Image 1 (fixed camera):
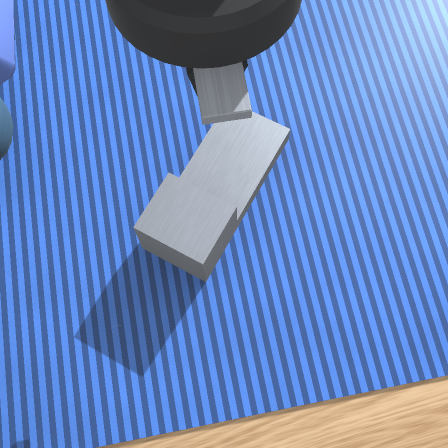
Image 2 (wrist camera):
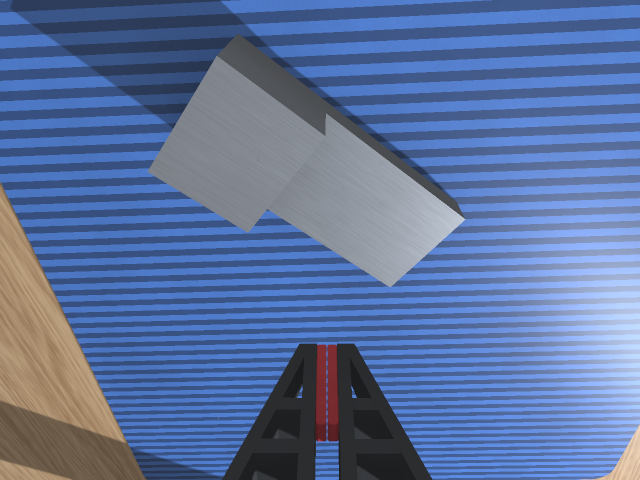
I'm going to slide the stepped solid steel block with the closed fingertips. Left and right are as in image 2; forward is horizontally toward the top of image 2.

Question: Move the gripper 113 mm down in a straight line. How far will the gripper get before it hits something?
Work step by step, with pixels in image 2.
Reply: Path of the gripper's tip: (326, 353) to (326, 171)
Height above the table: 116 mm to 3 mm
After 101 mm, a finger hits the stepped solid steel block at (321, 176).
Answer: About 101 mm
